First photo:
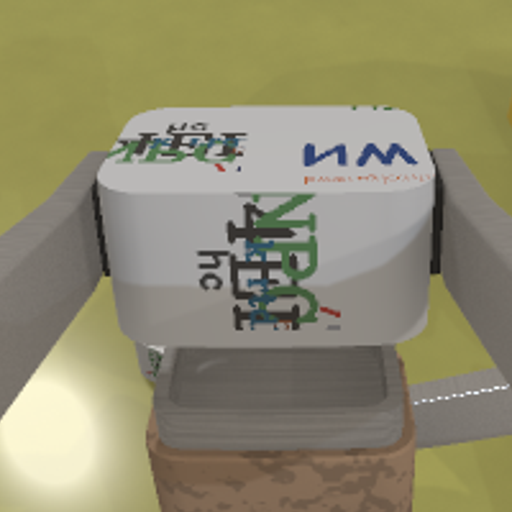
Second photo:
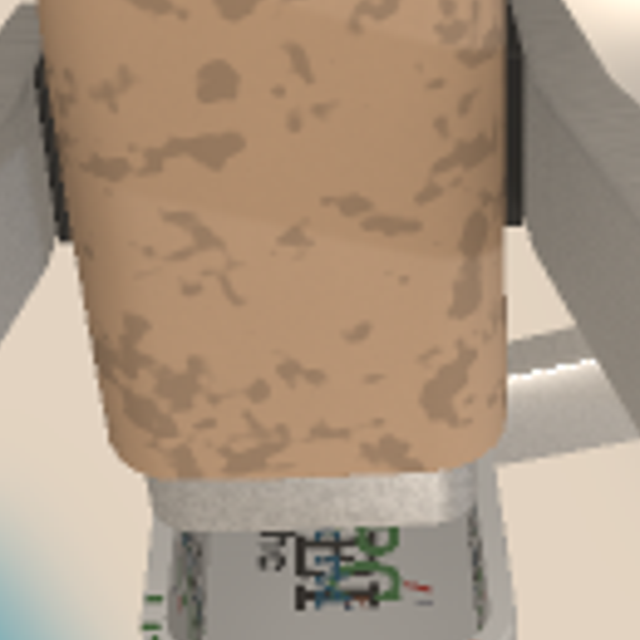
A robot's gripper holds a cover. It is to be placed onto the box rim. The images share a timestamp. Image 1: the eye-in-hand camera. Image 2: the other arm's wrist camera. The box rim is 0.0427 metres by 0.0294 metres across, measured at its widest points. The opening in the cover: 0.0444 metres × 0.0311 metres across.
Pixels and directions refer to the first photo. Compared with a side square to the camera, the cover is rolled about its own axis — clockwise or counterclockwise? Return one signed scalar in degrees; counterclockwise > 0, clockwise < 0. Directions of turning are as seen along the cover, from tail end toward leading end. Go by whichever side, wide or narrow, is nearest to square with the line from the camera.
-4
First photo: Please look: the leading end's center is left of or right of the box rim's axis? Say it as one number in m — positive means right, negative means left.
0.0000
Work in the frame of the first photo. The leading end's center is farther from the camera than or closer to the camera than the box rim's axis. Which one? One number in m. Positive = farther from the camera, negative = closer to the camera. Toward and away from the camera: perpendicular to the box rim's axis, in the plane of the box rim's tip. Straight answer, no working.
0.0000
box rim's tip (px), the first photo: (278, 362)
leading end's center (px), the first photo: (274, 286)
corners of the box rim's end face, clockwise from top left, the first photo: (172, 316), (390, 314), (406, 411), (148, 413)
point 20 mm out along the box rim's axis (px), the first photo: (273, 267)
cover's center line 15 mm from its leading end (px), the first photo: (270, 207)
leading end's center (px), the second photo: (325, 496)
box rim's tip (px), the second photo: (314, 378)
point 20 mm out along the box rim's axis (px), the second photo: (328, 520)
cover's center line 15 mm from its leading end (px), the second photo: (335, 591)
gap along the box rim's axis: 0.0163 m
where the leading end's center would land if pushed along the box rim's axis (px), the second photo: (314, 378)
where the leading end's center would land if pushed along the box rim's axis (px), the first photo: (278, 362)
